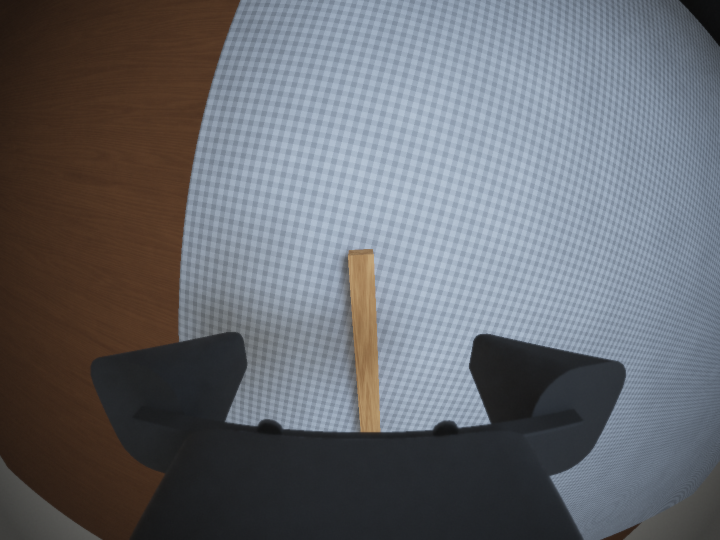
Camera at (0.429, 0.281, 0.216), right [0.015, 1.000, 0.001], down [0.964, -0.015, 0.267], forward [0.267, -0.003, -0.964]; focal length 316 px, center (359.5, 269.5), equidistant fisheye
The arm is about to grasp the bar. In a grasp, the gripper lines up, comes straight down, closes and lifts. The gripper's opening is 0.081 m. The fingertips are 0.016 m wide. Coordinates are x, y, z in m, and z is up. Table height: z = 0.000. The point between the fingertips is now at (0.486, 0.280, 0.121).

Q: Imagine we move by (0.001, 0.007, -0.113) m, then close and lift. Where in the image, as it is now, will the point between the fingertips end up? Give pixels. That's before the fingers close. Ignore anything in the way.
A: (368, 270)

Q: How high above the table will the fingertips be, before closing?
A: 0.008 m

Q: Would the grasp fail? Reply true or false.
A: false
